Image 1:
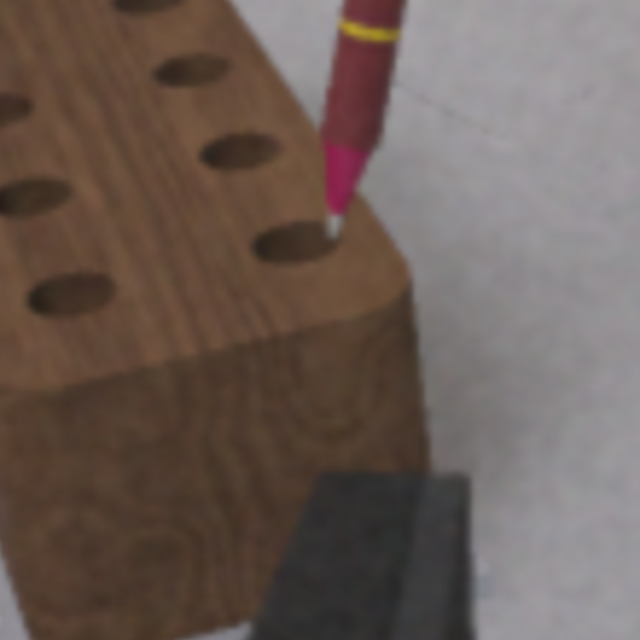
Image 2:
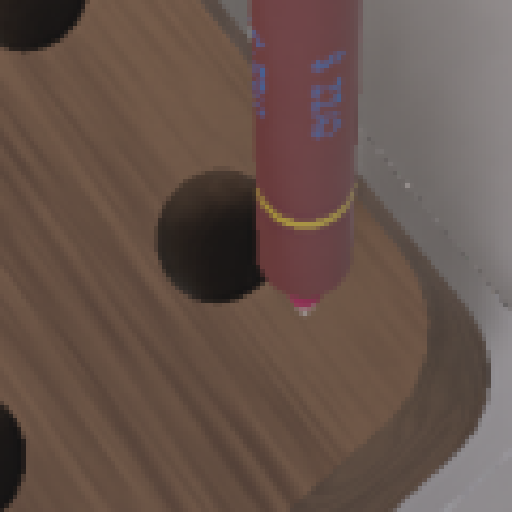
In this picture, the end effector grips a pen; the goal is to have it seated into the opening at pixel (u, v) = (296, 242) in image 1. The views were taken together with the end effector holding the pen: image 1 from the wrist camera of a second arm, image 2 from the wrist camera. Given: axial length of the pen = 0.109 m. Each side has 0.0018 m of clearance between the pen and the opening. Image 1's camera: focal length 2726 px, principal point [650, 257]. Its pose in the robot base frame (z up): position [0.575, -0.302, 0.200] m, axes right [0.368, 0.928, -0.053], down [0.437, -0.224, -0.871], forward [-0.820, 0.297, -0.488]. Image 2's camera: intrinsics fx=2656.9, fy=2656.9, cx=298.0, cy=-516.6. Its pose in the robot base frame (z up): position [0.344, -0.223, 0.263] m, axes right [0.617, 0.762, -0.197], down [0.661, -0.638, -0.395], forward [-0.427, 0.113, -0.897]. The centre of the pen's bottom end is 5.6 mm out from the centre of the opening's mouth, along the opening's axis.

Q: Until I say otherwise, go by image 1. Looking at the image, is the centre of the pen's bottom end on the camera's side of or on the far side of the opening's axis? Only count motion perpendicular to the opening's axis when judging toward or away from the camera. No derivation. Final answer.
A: Camera's side
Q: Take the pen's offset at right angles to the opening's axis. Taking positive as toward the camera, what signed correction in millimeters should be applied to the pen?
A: -10 mm
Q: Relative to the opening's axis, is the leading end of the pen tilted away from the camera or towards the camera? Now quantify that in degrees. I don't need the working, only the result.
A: 8° towards
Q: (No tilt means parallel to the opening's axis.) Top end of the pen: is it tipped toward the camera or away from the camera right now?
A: away
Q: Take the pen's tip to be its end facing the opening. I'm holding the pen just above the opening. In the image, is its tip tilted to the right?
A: No
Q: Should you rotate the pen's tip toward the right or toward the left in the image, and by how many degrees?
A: Toward the right, 16°
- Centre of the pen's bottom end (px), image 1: [332, 236]
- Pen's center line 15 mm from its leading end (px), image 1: [354, 115]
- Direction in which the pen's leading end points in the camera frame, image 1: [-0.20, 0.93, 0.32]
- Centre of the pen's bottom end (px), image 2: [304, 310]
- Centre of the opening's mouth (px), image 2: [219, 235]
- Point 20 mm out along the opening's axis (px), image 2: [160, 198]
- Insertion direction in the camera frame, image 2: [0.20, 0.40, 0.90]
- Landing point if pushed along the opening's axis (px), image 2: [318, 318]
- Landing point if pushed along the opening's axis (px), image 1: [337, 277]
